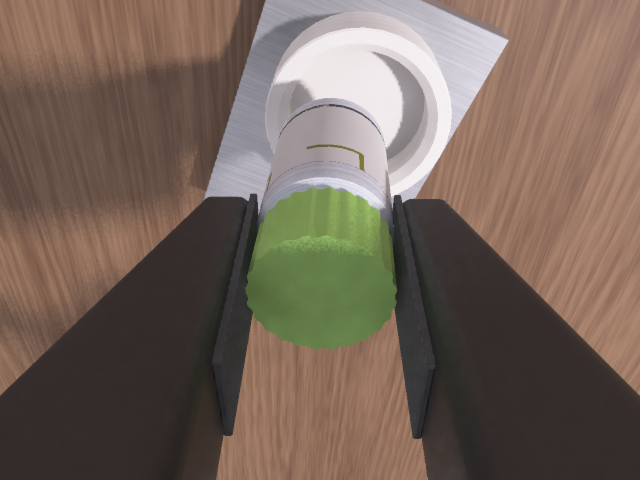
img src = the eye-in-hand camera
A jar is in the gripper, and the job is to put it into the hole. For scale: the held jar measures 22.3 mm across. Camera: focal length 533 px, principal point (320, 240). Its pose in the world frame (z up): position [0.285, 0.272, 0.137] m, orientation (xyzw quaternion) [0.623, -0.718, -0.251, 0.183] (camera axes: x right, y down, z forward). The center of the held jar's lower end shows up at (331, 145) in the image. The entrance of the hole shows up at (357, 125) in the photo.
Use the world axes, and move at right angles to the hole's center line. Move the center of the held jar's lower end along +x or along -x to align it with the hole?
-x
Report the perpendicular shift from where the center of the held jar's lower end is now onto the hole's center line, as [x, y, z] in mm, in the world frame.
[-0.6, -5.5, 0.0]
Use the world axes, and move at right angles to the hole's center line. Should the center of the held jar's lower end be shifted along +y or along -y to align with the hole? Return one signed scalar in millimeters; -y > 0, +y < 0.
5.5
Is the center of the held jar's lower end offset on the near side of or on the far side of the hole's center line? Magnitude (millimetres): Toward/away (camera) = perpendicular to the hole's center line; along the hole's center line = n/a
far side, 0.2 mm
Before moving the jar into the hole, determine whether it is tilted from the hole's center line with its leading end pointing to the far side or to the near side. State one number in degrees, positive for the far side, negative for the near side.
0
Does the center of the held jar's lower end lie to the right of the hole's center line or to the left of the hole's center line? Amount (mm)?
left, 5.5 mm
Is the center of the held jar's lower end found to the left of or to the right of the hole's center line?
left
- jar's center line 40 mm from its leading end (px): (323, 263)
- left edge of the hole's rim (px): (286, 123)
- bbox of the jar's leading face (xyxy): [288, 103, 374, 182]
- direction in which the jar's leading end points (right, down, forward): [0.05, -0.59, 0.81]
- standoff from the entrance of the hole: 10.0 mm
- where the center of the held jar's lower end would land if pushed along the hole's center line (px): (332, 125)
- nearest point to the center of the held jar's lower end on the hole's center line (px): (357, 144)
